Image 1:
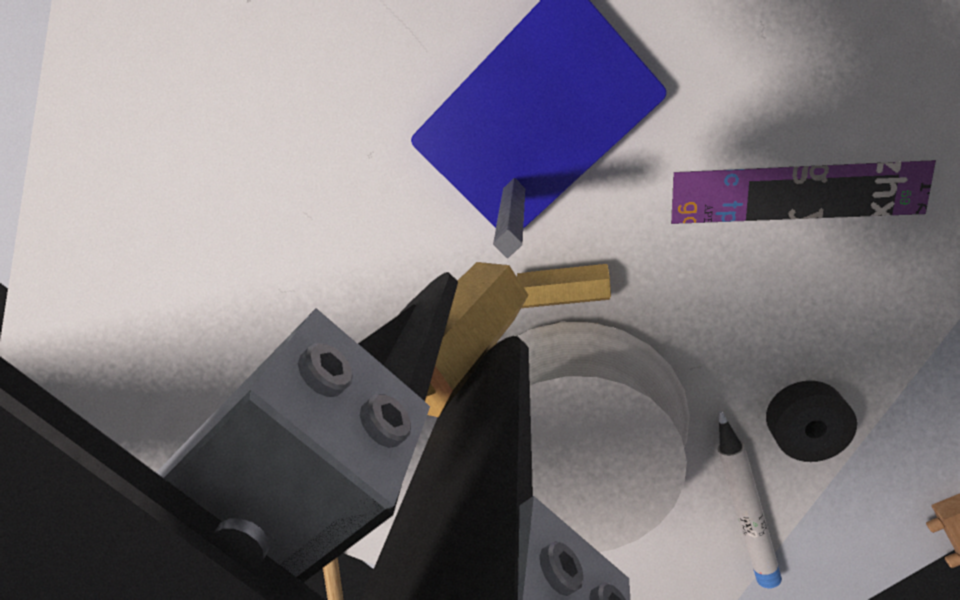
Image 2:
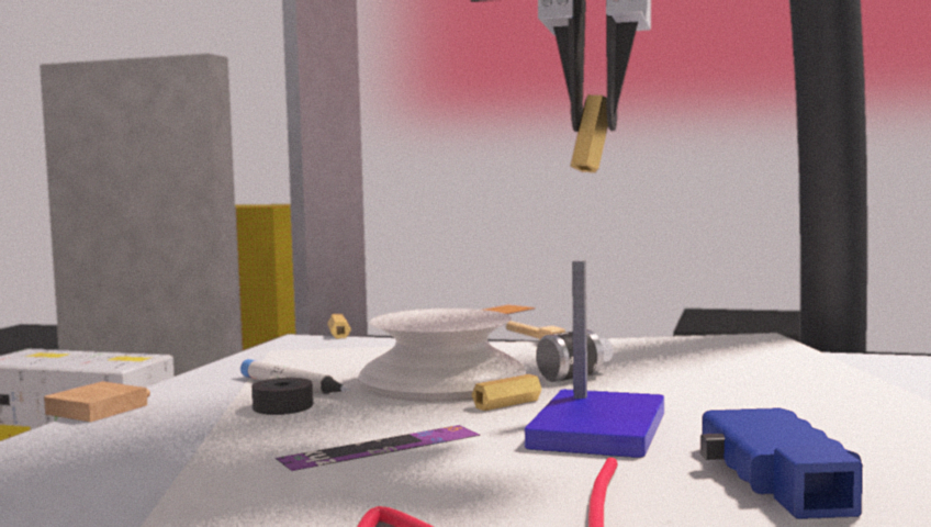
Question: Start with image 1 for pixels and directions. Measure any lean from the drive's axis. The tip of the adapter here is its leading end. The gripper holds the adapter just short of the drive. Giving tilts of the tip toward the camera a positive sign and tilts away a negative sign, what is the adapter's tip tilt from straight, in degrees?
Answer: +11°

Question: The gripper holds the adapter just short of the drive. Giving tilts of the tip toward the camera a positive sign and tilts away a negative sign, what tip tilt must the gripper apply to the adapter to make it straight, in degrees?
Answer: -11°

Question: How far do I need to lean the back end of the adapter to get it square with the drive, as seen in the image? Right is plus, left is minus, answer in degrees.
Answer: 20°

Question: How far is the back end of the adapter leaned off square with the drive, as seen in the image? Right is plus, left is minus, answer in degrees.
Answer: -20°

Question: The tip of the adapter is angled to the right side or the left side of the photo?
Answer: It is angled to the right side.

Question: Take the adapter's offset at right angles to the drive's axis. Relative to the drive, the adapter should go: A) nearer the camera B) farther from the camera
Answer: B

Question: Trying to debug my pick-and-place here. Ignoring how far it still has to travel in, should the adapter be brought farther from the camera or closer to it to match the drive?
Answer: Farther

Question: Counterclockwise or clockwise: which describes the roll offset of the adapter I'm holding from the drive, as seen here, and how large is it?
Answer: Clockwise, 10°.

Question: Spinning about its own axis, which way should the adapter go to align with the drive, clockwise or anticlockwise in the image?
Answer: It should go anticlockwise.

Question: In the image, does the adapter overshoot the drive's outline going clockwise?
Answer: Yes.

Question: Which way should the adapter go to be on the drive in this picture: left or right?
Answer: right

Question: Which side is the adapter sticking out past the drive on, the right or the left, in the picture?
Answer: left

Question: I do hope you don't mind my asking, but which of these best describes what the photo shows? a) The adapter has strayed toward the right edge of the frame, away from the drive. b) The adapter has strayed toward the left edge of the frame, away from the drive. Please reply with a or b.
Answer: b
